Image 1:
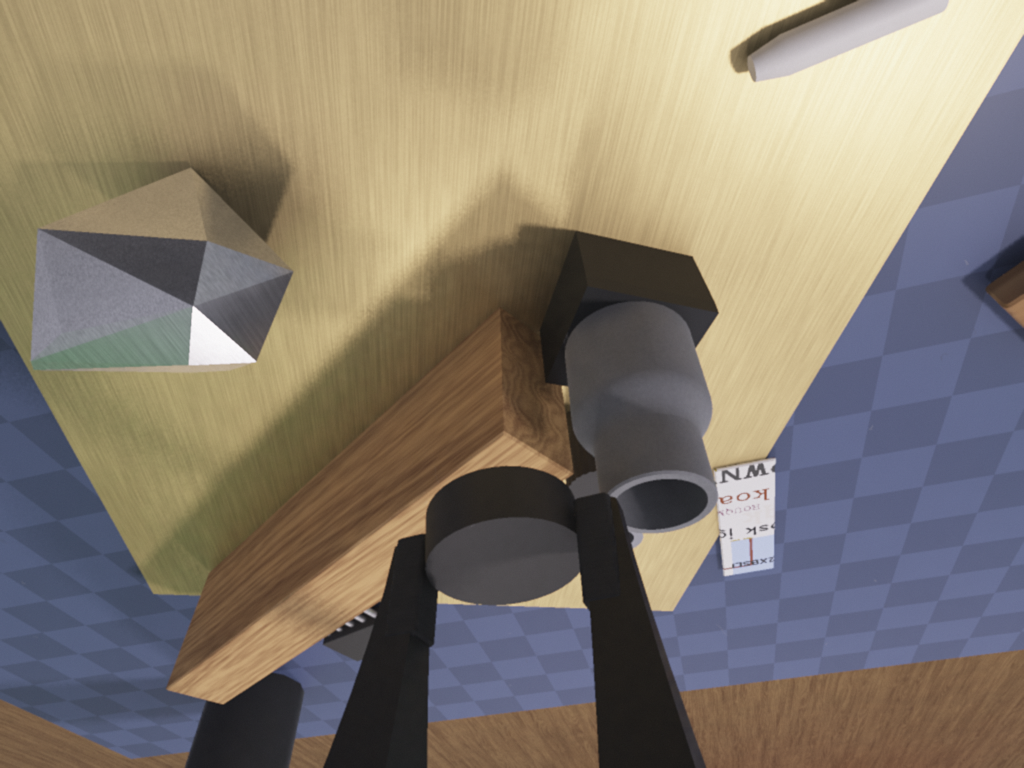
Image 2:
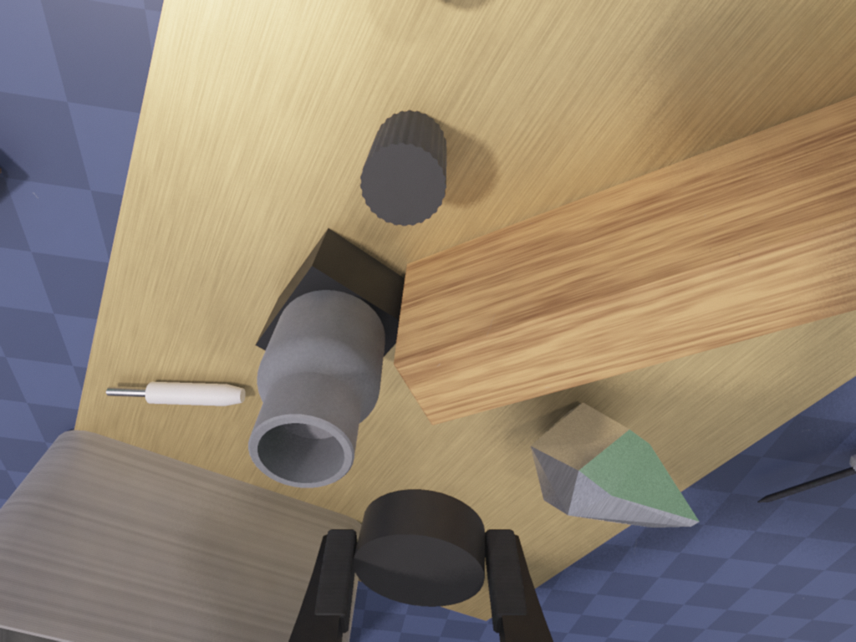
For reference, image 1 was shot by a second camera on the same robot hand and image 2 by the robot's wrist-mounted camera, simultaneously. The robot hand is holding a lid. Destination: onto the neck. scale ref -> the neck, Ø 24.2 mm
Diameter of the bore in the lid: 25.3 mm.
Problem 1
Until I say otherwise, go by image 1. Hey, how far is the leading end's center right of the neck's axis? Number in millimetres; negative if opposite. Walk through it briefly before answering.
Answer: Leading end at [501, 513], neck at [659, 505]
Gap along the axis ≈ 5.6 mm
Pushed straight on, it lands at [501, 489]
Its miss has a component of 155.7 px left
Scale that way ≈ 4.88 px/mm
Offset = 155.7 / 4.88 = 31.9 mm
Answer: -31.9
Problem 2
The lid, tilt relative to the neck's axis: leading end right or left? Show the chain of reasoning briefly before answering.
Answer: Leading end at [501, 513]
10 mm back along its center line: [506, 558]
If it were straight, that would be at [501, 560]
The difference has a component of 5.3 px right
At about 5.38 px/mm, that's 5.3 / 5.38 = 1.0 mm
Its rear end leans asin(1.0 / 10) = 6° that way, so its leading end points left
Answer: left
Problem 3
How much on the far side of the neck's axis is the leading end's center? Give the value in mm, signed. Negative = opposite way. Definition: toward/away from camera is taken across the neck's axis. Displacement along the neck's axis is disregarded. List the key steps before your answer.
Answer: Image 1: leading end at [501, 513], neck at [659, 505]
Image 2: leading end at [423, 527], neck at [301, 454]
Let g be the gap along the axis, d the offset away from image 1's camera, and s the offset to the right in image 1
s ≈ -31.9 mm
In image 1 it looks -3.2 mm out along the axis: 0.86 g + 0.51 d + 0.07 s = -3.2
In image 2 it looks 10.6 mm out along the axis: 0.76 g - 0.65 d + 0.03 s = 10.6
Solving: g = 5.6 mm, d = -11.3 mm
Answer: -11.3
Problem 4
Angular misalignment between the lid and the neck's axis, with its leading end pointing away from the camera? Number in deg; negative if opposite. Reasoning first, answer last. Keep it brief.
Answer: If it were straight, the lid would be seen about 59° from end-on
It's seen about 55° from end-on
Its rear end leans 59 - 55 = 4° closer to the camera, so its leading end points farther from the camera
Answer: 4
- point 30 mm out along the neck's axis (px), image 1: [690, 653]
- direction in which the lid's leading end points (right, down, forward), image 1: [-0.09, -0.67, 0.74]
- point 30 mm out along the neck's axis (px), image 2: [268, 582]
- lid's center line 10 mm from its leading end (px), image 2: [418, 567]
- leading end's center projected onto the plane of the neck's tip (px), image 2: [423, 507]
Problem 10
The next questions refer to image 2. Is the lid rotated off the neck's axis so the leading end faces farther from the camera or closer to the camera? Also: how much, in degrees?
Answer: 3° closer
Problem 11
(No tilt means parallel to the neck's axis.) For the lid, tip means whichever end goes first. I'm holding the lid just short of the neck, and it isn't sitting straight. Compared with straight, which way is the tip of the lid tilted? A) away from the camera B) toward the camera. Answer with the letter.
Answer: B
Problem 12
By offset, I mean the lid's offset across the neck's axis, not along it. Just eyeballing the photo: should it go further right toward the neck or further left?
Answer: It should go further left.
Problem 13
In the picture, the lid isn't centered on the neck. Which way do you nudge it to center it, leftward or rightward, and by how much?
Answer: Leftward, 30.4 mm
